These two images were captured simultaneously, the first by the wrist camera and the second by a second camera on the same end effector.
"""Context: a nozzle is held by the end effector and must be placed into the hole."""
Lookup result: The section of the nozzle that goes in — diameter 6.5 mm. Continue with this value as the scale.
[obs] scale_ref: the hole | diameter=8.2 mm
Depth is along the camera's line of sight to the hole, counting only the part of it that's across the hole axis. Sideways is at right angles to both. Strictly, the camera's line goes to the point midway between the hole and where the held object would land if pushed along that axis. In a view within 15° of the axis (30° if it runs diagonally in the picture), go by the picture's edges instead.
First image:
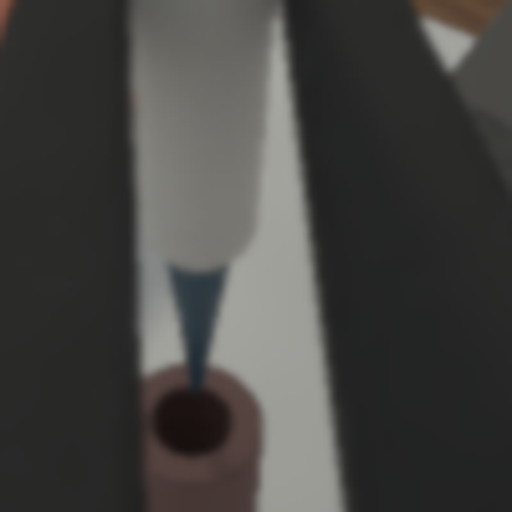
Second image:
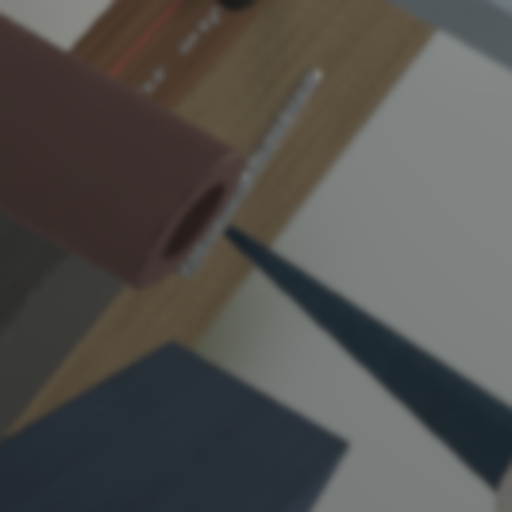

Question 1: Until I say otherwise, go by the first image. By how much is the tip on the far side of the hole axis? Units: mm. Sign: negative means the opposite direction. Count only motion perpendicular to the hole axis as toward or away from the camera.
2
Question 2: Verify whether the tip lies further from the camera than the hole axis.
yes
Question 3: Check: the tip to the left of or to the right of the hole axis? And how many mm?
0 mm
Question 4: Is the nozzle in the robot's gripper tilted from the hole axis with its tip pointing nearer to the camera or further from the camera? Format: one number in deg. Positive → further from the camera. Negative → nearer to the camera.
15
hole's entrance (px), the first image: (191, 420)
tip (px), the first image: (196, 385)
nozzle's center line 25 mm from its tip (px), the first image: (198, 284)
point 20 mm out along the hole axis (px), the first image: (195, 295)
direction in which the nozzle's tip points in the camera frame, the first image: [0.04, 0.55, 0.83]
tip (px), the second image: (228, 230)
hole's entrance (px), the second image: (194, 221)
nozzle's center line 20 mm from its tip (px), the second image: (378, 348)
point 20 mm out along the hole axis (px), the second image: (374, 325)
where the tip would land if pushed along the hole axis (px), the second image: (205, 217)
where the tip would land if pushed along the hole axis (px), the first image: (195, 399)
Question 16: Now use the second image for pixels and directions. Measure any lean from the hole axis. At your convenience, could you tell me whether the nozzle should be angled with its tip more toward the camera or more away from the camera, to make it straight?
Toward
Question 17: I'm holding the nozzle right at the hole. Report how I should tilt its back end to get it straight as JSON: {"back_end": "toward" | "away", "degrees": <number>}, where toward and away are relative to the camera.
{"back_end": "away", "degrees": 13}
